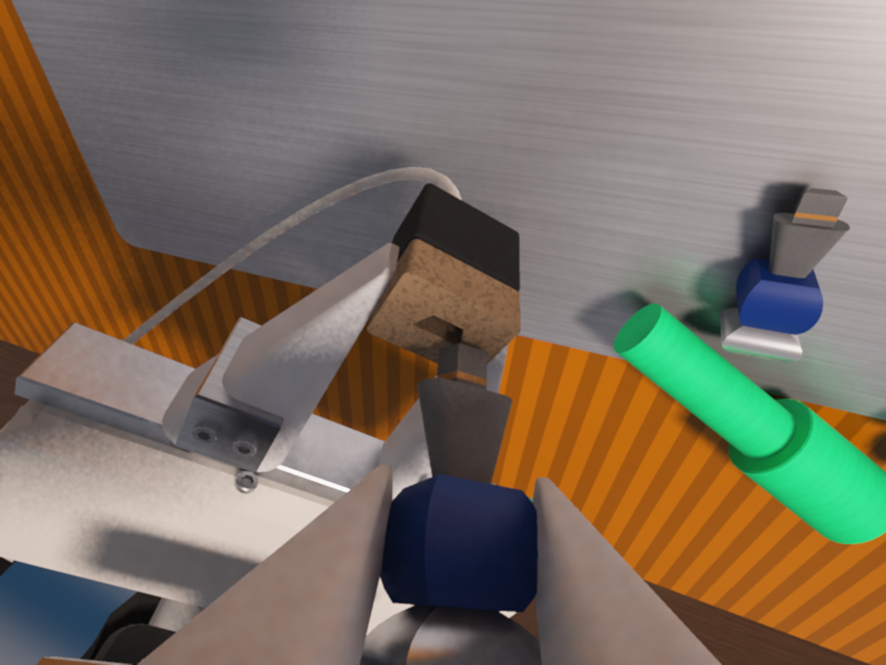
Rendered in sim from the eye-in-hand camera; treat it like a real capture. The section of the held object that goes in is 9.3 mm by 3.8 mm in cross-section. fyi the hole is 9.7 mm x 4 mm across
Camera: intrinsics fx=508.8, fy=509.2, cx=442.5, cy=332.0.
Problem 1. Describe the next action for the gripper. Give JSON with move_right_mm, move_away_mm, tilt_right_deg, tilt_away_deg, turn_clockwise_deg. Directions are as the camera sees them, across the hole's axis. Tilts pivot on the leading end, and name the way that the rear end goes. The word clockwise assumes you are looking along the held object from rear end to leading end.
{"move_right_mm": -4.8, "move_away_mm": -2.7, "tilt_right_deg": -3, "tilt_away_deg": -16, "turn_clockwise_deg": 0}
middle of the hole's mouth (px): [442, 330]
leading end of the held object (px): [467, 351]
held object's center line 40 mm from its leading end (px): [455, 610]
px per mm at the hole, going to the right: 5.7
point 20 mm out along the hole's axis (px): [428, 425]
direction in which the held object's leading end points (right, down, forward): [0.06, -0.87, 0.48]
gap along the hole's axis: 0.002 m
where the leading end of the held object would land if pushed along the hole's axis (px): [468, 343]
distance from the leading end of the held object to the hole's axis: 0.006 m
